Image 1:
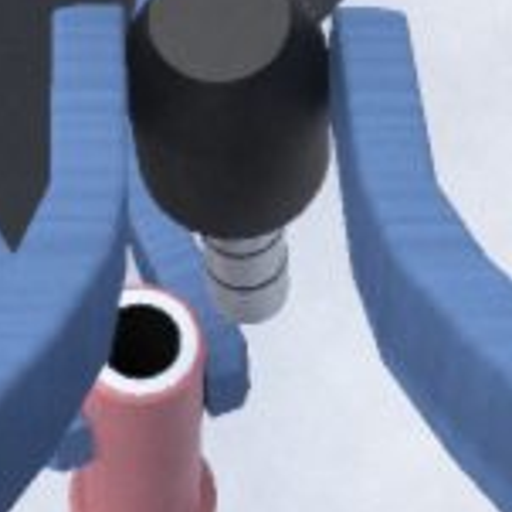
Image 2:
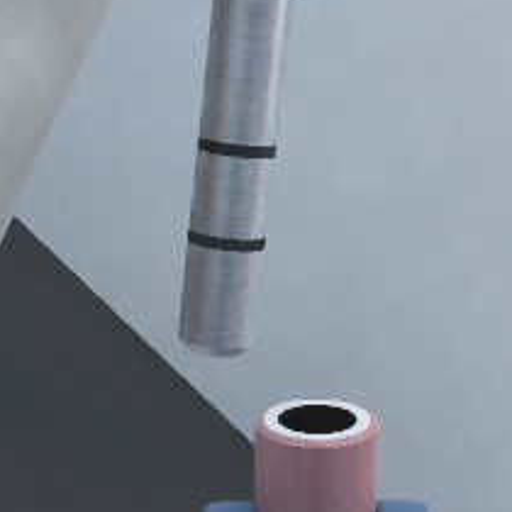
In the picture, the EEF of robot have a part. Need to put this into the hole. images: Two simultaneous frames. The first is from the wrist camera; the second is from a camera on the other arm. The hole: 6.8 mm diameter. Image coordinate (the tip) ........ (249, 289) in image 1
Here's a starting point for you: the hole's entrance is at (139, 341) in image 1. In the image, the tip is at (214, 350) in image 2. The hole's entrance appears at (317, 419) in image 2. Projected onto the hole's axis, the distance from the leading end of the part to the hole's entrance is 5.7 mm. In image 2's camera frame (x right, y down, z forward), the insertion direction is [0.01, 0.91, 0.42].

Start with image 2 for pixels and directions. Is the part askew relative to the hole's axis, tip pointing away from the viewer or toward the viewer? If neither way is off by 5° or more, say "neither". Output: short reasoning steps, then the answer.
If it were straight, the part would be seen about 70° from end-on
It's seen about 77° from end-on
Its back end leans 77 - 70 = 7° away from the viewer, so its tip points toward the viewer
So: toward
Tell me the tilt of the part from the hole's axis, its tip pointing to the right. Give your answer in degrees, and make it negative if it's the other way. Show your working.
Tip at (214, 350)
20 mm back along its center line: (241, 108)
If it were straight, that would be at (212, 111)
The difference has a component of 27.6 px to the right
At about 12.55 px/mm, that's 27.6 / 12.55 = 2.2 mm
Its back end leans asin(2.2 / 20) = 6° that way, so its tip points to the left
So: -6
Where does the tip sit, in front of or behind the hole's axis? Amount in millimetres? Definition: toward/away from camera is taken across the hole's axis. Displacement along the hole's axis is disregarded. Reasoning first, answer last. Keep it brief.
Image 2: tip at (214, 350), hole at (317, 419)
Image 1: tip at (249, 289), hole at (139, 341)
Let g be the gap along the axis, d the offset away from image 2's camera, and s the offset to the right in image 2
s ≈ -8.7 mm
In image 2 it looks 5.6 mm out along the axis: 0.93 g + 0.37 d + 0.01 s = 5.6
In image 1 it looks 3.9 mm out along the axis: 0.43 g - 0.86 d - 0.28 s = 3.9
Solving: g = 5.7 mm, d = 1.1 mm
So: behind, 1.1 mm
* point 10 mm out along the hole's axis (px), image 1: (138, 283)
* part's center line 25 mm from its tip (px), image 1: (236, 174)
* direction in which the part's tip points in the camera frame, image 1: [0.09, 0.42, 0.90]
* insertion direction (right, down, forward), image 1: [0.02, 0.55, 0.83]
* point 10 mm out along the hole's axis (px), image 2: (319, 306)
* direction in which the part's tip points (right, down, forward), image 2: [-0.11, 0.95, 0.31]
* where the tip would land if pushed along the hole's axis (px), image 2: (214, 413)
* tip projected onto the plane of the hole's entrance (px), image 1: (247, 321)
